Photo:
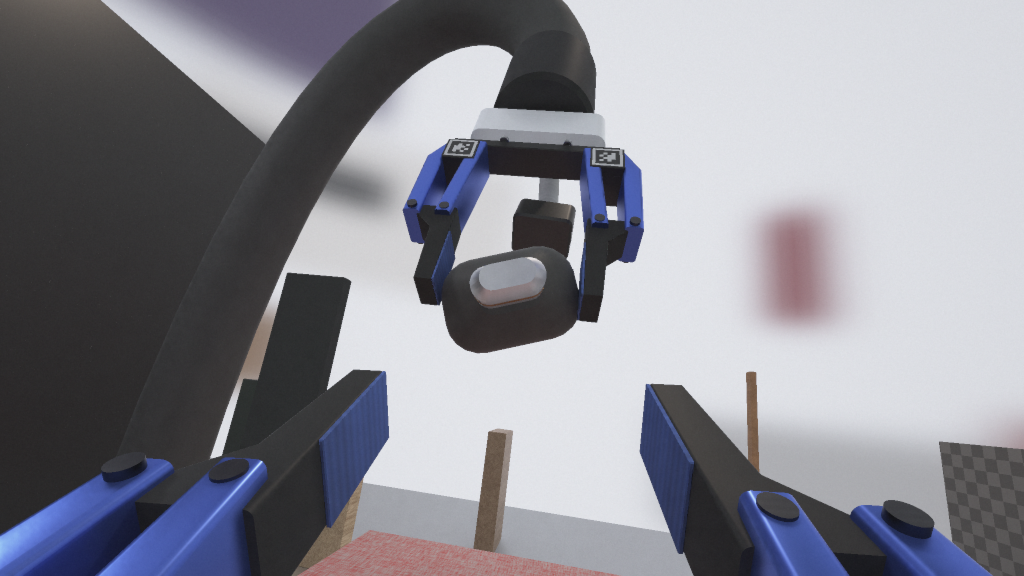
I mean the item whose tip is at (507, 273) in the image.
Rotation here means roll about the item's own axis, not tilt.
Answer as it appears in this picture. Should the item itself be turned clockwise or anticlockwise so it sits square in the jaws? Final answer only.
Clockwise

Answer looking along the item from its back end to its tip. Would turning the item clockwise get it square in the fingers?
No

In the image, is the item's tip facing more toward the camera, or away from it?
Toward

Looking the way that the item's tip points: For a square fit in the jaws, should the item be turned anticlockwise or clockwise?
Anticlockwise
